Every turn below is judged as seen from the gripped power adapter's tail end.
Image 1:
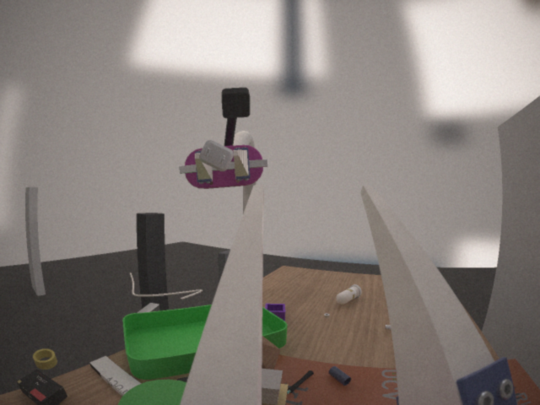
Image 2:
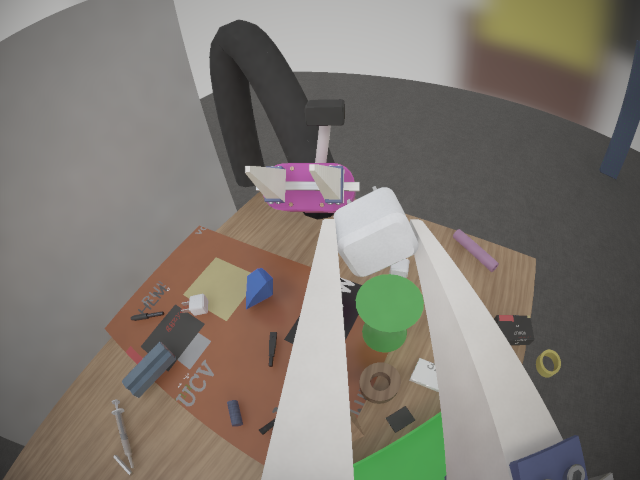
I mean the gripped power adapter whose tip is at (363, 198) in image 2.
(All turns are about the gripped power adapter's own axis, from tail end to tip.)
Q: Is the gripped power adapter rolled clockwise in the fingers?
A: no
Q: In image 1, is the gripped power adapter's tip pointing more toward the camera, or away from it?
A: toward
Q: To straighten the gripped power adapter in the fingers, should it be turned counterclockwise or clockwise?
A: clockwise
